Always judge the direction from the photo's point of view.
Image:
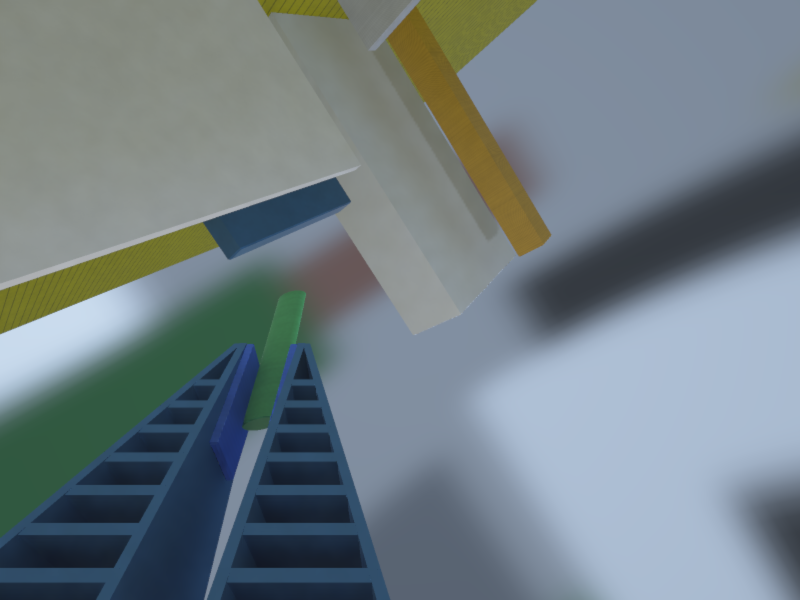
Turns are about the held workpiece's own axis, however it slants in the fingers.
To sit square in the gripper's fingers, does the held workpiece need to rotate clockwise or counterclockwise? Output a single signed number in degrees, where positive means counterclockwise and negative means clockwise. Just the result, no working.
-17.9
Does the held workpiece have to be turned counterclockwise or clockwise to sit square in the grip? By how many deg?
clockwise, 17.9 degrees
